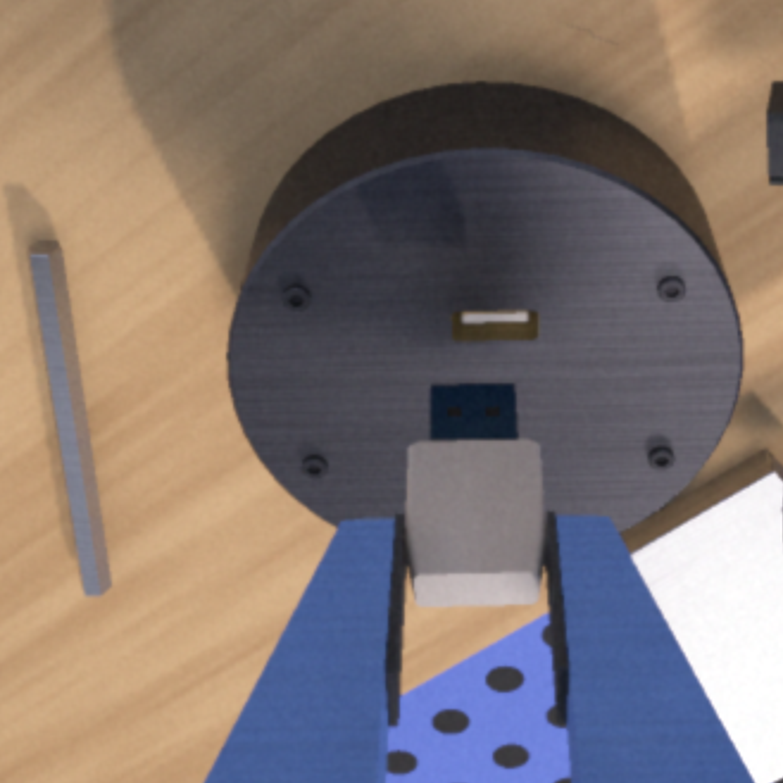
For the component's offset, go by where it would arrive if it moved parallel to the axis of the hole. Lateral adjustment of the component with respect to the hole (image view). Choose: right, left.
Right
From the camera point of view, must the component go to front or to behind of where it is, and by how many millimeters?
To front, 4.6 mm
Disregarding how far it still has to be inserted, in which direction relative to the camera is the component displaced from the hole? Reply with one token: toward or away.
away
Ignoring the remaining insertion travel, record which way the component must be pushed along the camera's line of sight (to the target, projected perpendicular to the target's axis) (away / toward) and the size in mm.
Toward, 4.6 mm
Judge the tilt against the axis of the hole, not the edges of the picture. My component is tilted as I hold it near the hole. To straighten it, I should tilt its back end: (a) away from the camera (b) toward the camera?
b
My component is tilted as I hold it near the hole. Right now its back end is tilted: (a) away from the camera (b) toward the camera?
a
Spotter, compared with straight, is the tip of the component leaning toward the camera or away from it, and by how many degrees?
Toward the camera, 6°
